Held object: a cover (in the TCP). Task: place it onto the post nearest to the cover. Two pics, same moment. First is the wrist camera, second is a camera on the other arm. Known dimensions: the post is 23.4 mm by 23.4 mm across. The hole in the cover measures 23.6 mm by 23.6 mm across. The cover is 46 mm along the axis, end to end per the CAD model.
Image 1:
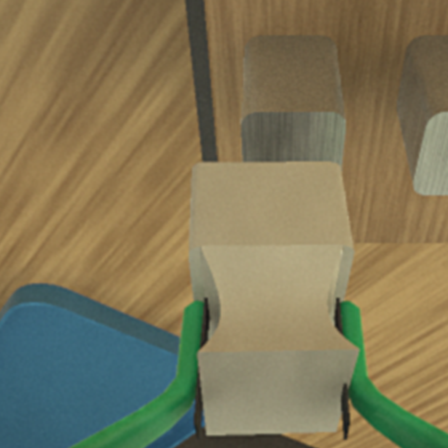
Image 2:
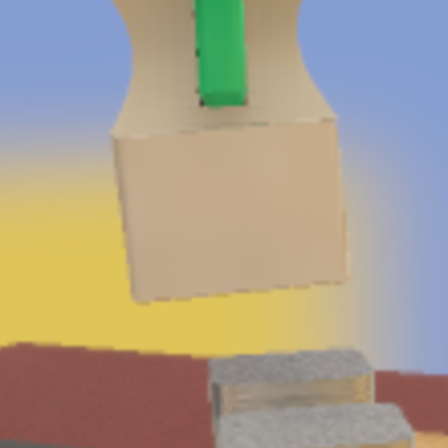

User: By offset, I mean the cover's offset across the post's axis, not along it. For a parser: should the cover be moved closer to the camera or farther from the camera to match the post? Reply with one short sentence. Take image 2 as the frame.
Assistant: It should be moved closer to the camera.
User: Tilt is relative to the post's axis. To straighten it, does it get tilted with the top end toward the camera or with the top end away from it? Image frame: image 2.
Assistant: Top away
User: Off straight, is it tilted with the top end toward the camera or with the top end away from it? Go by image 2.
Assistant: Top toward
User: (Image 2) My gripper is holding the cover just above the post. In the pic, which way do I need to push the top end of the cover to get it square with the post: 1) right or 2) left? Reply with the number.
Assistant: 1
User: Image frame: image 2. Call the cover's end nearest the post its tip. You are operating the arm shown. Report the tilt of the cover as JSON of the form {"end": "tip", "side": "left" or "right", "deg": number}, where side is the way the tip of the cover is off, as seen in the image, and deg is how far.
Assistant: {"end": "tip", "side": "right", "deg": 3.0}
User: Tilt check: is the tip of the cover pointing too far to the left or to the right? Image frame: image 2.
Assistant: right
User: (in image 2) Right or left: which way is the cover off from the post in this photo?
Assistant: It's off to the left.
